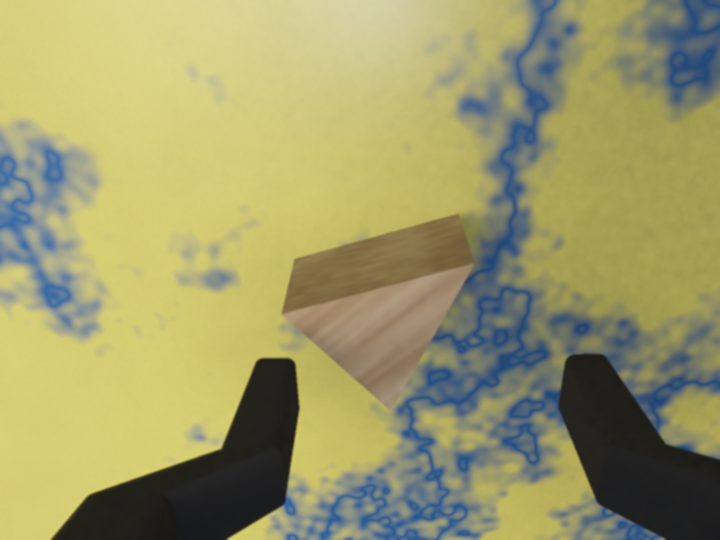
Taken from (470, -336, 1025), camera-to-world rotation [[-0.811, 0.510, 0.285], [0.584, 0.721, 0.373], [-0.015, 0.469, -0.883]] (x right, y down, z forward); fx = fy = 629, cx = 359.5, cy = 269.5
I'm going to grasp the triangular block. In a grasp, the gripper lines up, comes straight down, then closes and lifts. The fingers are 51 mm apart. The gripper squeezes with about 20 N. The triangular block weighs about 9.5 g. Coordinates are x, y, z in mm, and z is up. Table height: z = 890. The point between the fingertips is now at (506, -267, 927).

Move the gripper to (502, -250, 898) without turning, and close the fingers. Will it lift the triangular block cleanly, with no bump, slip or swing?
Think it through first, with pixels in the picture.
Open fingertips: (366, 348) and (575, 345)
Their height above the table: 8 mm
Way in: a finger hits the triangular block at (364, 371).
Answer: No
